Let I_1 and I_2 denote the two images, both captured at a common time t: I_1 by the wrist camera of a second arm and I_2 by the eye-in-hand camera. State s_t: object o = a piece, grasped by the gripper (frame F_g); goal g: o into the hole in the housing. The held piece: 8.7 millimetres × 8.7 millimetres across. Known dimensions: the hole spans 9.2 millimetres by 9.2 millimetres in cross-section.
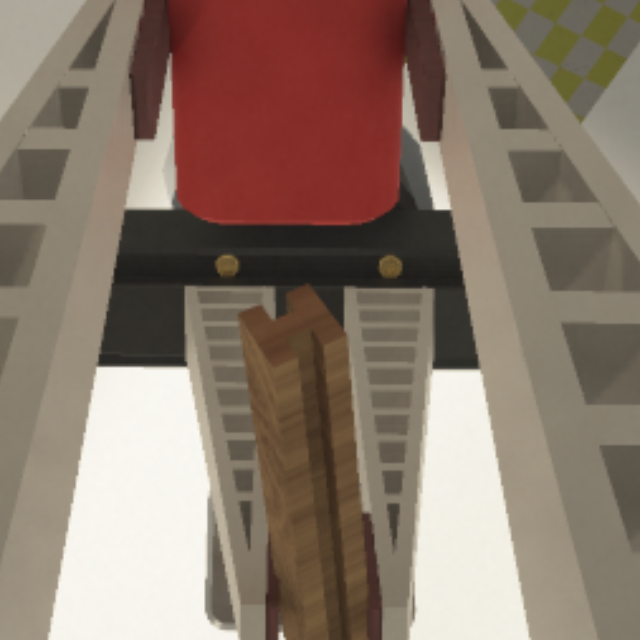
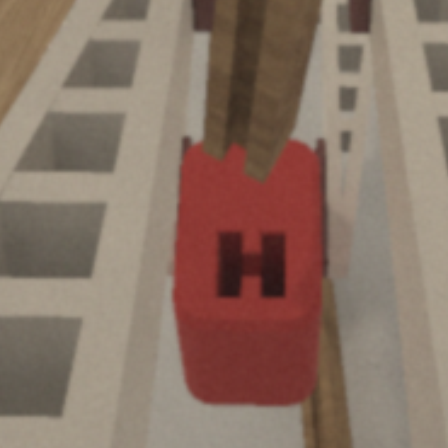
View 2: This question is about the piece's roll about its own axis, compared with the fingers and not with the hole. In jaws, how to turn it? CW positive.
-27°
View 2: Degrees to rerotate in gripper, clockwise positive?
-27°
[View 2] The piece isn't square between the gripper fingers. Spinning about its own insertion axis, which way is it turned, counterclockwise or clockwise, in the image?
clockwise
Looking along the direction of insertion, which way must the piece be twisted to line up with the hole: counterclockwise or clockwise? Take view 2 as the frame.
counterclockwise
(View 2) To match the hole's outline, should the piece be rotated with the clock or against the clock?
against
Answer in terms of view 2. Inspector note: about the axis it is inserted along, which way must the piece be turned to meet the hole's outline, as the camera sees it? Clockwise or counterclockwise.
counterclockwise
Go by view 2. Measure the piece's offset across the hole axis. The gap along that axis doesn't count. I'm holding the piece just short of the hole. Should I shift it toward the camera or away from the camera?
I should shift it toward the camera.
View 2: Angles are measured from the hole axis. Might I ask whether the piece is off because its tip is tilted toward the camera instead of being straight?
No
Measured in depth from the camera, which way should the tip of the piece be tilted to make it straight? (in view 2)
Toward the camera
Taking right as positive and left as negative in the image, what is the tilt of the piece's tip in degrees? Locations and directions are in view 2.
-4°
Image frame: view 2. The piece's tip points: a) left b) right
a
